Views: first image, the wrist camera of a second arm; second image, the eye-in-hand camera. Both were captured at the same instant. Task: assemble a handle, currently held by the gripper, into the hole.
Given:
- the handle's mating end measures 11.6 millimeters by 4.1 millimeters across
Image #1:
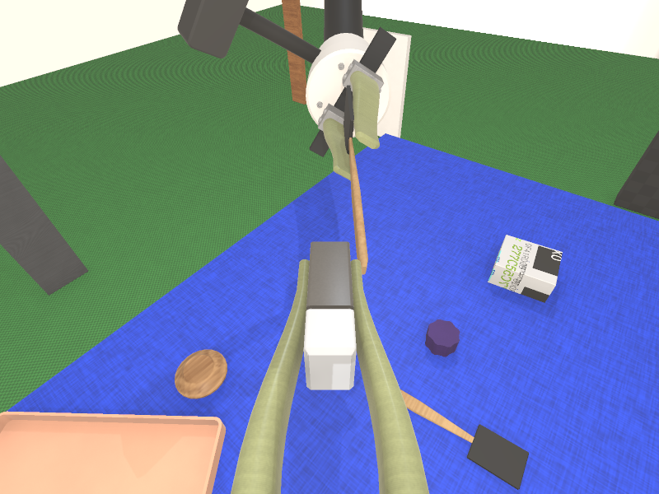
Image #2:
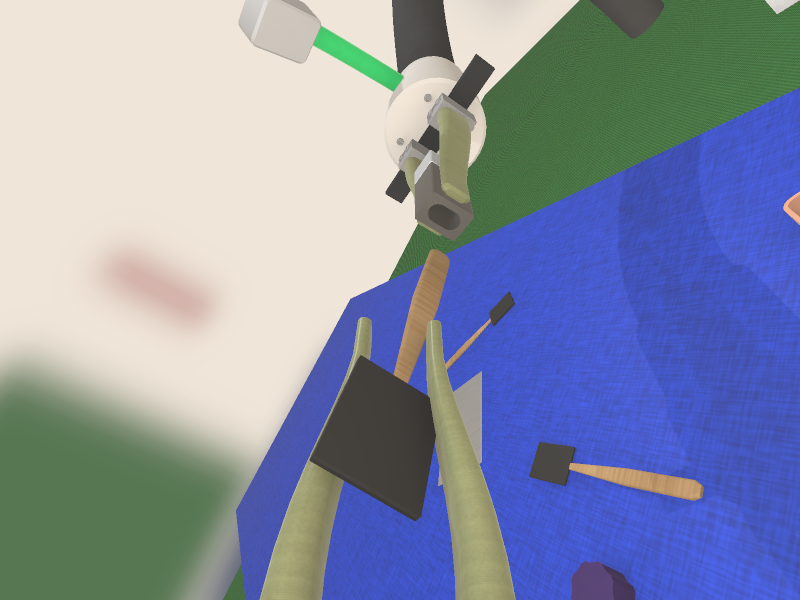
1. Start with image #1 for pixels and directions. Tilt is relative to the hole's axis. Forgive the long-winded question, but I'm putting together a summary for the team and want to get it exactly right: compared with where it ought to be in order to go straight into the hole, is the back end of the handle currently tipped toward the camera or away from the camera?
Toward
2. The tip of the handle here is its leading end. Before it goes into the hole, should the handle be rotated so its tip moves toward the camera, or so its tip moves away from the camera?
It should be rotated so its tip moves toward the camera.
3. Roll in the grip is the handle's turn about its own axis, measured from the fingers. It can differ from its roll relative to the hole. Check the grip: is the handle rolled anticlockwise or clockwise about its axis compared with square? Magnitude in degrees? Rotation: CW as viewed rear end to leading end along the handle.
Clockwise, 29°
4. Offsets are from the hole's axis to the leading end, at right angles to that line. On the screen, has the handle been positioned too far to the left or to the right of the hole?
It has been positioned too far to the right.
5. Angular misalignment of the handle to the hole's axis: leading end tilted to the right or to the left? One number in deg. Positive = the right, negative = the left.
1
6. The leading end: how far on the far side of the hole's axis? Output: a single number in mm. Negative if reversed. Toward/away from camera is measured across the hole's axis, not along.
10
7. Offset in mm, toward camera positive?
-10 mm
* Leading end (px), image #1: [363, 270]
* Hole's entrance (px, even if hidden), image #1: [330, 262]
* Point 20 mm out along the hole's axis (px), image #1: [330, 235]
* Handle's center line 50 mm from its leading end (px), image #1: [355, 195]
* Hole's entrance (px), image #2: [444, 217]
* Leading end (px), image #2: [440, 254]
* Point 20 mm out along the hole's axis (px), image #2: [446, 239]
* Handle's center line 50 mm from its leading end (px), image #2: [424, 303]
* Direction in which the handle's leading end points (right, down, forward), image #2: [0.21, -0.49, 0.84]
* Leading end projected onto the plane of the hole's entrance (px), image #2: [440, 249]
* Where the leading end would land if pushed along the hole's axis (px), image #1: [364, 277]
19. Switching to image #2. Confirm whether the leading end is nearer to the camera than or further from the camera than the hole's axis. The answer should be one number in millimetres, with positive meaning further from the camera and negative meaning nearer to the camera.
18
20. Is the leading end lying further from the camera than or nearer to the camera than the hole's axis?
Further
